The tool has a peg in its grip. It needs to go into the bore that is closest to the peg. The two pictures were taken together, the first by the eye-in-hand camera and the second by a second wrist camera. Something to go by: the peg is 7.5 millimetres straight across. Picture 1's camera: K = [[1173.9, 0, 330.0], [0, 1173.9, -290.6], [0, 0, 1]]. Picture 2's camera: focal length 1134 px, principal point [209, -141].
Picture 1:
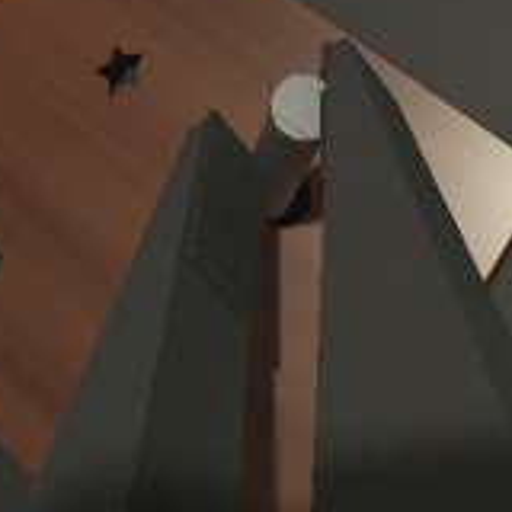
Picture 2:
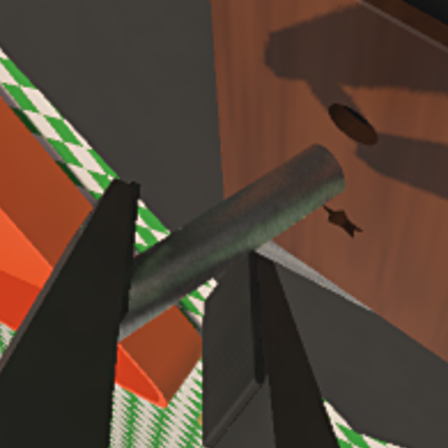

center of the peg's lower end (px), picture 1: [266, 190]
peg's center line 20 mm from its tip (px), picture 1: [285, 149]
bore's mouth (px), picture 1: [283, 197]
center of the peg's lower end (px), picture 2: [327, 168]
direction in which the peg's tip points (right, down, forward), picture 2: [0.79, -0.34, 0.50]
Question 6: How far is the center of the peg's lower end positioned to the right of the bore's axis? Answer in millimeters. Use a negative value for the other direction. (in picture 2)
0.6
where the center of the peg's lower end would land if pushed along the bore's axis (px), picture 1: [277, 197]
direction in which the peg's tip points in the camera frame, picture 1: [-0.16, 0.59, 0.80]
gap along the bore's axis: 7.3 mm
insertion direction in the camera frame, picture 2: [0.60, -0.62, 0.51]
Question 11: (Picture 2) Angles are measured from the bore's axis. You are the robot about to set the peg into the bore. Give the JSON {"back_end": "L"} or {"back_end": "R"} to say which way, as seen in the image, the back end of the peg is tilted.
{"back_end": "L"}
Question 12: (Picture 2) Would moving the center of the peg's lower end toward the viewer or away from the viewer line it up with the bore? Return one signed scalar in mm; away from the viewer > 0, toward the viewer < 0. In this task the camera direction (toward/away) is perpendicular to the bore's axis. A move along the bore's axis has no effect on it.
-0.6
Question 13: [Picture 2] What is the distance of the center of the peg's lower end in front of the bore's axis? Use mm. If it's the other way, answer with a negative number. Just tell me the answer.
-0.6
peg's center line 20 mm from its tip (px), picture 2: [211, 243]
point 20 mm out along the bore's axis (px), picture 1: [253, 178]
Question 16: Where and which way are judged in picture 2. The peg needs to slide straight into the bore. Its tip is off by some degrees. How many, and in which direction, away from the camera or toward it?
6.8 degrees, away from the camera.
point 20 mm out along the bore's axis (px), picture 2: [271, 237]
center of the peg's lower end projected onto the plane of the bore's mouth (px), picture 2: [355, 128]
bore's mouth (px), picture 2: [352, 124]
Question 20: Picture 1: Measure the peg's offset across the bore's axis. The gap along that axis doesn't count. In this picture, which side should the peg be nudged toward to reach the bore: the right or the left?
It should be nudged toward the right.
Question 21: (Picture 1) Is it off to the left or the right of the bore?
left
